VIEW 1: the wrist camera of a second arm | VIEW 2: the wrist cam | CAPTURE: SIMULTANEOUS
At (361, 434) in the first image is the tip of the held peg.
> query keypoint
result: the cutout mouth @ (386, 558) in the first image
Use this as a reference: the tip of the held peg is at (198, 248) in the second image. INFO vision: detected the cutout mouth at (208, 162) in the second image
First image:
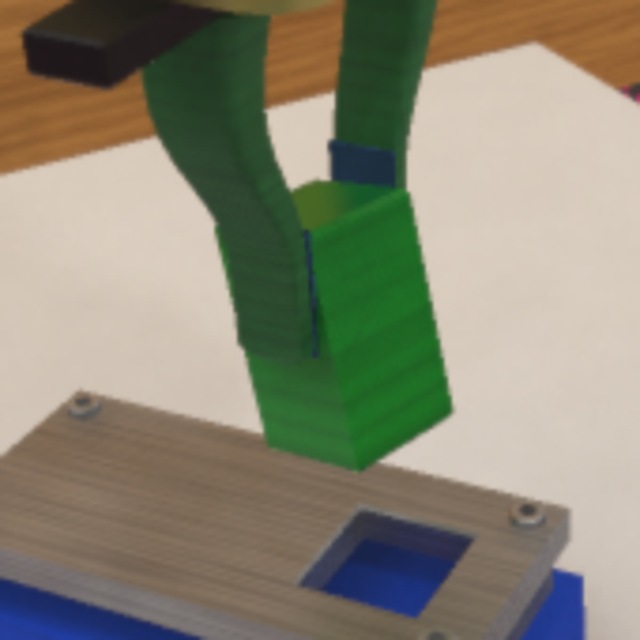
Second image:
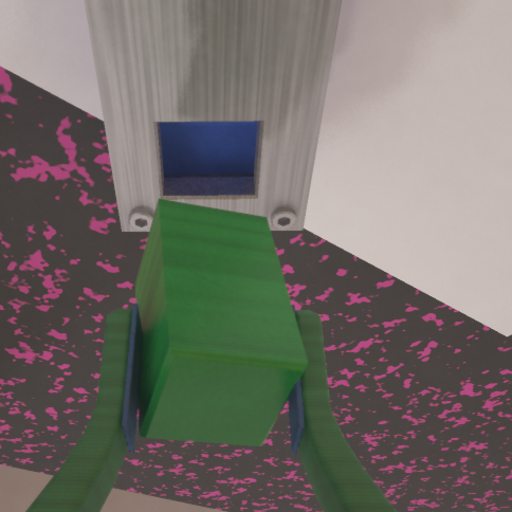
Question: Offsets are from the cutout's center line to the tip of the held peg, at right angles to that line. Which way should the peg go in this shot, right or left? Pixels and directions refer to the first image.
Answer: It should go right.
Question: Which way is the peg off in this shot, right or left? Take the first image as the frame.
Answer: It's off to the left.
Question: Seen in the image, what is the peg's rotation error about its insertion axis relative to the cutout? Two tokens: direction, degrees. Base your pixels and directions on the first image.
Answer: clockwise 16
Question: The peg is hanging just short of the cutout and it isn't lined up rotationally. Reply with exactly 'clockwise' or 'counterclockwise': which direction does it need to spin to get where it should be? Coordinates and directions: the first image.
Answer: counterclockwise
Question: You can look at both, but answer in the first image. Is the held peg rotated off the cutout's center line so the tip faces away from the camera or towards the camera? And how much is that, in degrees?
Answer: 10° towards
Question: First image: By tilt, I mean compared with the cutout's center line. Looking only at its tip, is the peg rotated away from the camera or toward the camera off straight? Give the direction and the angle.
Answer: Toward the camera, 10°
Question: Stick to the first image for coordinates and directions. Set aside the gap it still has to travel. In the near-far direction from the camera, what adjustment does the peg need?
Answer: Move it farther from the camera.
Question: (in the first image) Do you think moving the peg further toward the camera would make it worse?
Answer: Yes
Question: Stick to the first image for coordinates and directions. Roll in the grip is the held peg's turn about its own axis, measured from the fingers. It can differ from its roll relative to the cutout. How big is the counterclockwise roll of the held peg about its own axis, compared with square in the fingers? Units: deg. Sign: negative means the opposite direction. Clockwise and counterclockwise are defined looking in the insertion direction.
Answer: -16
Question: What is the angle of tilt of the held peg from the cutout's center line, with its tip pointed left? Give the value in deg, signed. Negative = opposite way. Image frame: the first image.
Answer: -6
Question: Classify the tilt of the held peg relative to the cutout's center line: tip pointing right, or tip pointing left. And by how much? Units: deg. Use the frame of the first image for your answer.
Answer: 6° right
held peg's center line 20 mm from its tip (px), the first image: (336, 319)
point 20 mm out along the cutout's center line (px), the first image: (377, 460)
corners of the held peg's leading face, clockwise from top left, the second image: (161, 200), (259, 217), (230, 290), (140, 277)
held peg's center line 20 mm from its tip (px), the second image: (208, 319)
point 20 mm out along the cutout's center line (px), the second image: (209, 228)
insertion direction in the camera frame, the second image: [-0.01, -0.79, 0.62]
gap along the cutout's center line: 2.64 cm
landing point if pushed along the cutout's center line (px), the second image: (198, 159)
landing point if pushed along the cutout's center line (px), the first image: (374, 564)
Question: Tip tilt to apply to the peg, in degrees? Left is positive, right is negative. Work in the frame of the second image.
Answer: -5°
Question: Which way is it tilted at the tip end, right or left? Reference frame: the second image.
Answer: left
